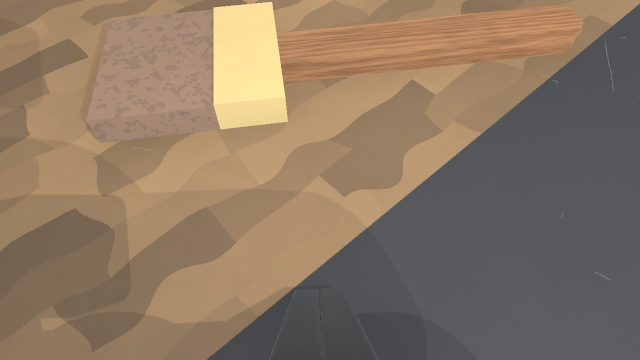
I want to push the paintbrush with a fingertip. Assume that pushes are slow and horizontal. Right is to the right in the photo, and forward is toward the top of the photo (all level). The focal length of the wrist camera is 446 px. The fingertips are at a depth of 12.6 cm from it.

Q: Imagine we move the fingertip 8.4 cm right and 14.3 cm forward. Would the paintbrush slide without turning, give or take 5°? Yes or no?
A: No

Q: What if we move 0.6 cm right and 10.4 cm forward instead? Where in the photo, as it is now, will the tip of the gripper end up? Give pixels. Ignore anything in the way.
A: (334, 59)
